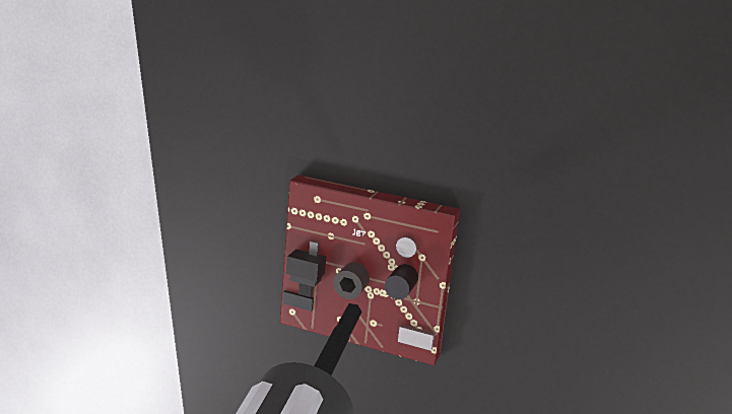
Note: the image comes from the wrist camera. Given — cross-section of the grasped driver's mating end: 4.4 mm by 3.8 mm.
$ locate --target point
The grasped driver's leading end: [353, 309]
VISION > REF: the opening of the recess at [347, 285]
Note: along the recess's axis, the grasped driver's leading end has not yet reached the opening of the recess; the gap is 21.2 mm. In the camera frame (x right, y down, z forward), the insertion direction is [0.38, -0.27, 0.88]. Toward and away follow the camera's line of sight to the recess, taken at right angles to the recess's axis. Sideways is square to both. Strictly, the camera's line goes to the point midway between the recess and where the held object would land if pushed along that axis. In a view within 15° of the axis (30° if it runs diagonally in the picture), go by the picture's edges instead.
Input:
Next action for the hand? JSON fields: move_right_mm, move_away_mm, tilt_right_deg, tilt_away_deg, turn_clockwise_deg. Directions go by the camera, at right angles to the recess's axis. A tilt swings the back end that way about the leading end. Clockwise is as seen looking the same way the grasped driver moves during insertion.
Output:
{"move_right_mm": -5.4, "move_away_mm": 8.9, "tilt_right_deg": -8, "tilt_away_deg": -4, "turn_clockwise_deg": 5}
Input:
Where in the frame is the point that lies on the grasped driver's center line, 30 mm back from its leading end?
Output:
[314, 386]
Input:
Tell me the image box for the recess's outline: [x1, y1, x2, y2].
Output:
[339, 277, 355, 292]
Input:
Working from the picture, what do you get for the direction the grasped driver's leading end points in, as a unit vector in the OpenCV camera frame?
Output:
[0.31, -0.41, 0.86]
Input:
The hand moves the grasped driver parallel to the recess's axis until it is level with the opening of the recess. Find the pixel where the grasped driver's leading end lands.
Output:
[381, 276]
